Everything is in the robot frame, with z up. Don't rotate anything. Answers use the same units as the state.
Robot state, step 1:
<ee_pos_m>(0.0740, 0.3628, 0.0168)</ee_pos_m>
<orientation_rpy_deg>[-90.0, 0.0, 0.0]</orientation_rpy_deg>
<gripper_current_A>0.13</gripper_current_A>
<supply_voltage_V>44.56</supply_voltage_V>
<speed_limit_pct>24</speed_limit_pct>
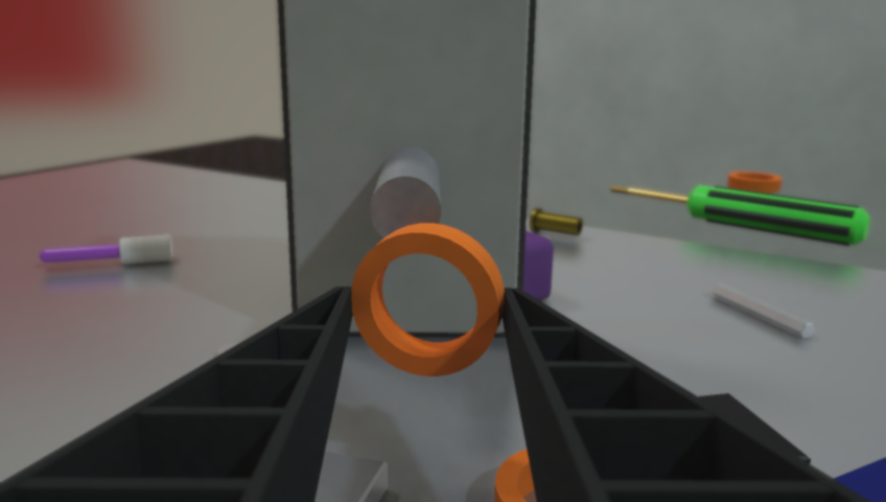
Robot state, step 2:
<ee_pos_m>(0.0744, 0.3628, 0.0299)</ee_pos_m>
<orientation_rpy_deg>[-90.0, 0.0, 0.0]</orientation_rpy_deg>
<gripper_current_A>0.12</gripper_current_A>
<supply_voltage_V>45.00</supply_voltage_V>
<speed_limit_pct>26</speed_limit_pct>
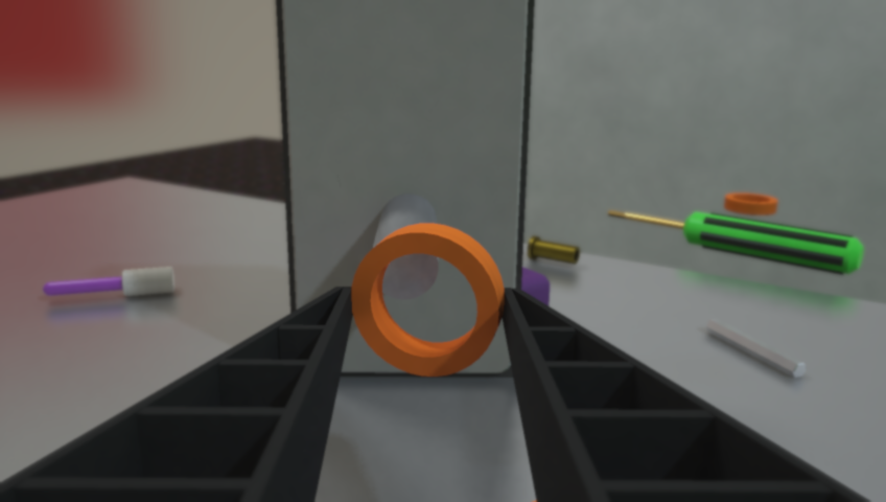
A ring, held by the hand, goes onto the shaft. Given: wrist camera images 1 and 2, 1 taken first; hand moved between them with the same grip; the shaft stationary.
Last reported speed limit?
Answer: 26%

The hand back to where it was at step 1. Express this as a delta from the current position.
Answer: (-0.0004, 0.0000, -0.0131)
